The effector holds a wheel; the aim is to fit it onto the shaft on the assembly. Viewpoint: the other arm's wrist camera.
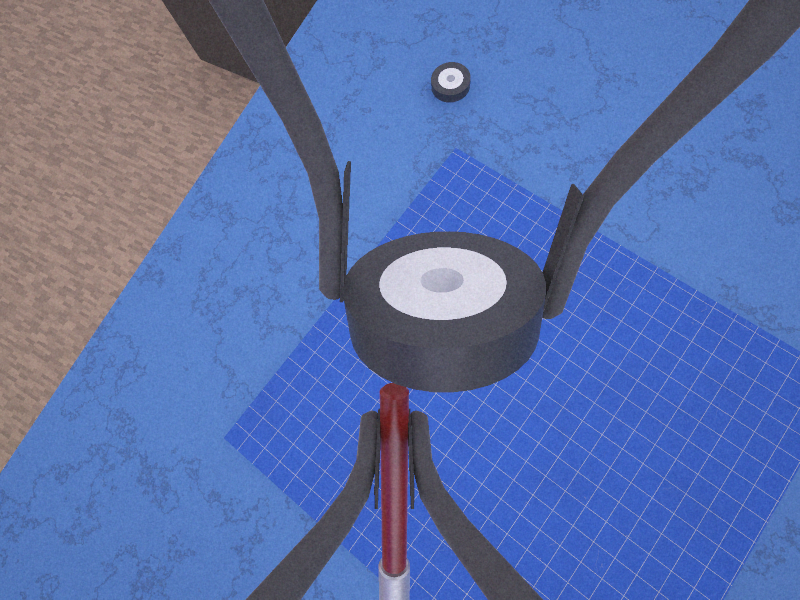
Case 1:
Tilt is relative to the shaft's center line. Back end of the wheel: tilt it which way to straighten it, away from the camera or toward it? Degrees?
Away from the camera, 16°

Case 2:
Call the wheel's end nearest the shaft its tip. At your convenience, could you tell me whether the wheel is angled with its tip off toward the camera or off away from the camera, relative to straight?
Away

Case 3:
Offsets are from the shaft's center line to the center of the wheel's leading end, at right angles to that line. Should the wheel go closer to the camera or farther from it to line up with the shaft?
Farther

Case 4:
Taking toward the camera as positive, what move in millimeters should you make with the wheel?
-6.0 mm

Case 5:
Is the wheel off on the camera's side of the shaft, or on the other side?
the camera's side

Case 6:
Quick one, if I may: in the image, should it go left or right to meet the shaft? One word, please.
left

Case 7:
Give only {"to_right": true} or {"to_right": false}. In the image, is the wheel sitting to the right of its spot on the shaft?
{"to_right": true}

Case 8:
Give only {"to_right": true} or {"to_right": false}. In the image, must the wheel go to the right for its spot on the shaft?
{"to_right": false}

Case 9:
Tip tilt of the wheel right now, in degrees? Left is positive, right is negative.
-4°
